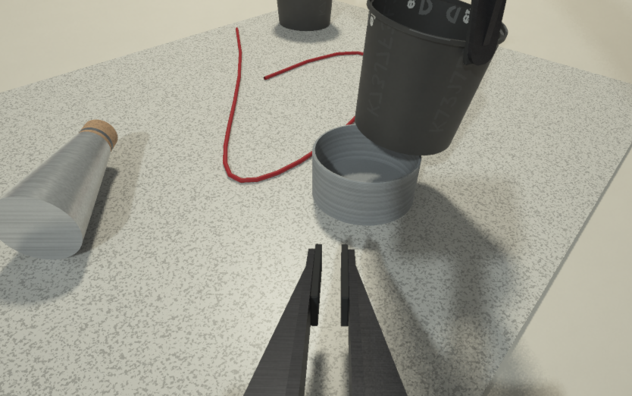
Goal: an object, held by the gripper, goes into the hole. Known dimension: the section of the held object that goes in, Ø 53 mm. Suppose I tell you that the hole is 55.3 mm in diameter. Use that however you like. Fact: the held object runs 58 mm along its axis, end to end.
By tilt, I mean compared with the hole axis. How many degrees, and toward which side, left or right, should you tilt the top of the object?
7 degrees, left
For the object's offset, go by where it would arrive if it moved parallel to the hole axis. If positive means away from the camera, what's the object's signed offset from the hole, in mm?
+12.7 mm
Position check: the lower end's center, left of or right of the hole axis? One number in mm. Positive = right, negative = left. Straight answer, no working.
17.4
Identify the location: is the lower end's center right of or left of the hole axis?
right
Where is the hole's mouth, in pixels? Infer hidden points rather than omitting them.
[367, 150]
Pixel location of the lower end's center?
[403, 126]
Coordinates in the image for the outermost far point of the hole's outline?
[371, 125]
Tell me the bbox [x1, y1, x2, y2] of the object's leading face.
[354, 102, 451, 155]
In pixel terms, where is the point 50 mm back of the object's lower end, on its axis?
[431, 31]
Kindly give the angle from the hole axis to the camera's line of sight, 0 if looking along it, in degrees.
58 degrees
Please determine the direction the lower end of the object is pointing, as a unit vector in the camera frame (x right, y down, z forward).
[-0.17, 0.73, 0.67]
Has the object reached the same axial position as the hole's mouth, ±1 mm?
no
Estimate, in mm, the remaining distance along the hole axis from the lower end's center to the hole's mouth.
9.4 mm
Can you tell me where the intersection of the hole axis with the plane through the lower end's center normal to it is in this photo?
[368, 135]
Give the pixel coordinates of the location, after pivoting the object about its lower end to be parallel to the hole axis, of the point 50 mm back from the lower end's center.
[418, 29]
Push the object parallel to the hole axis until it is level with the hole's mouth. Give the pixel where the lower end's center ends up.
[400, 142]
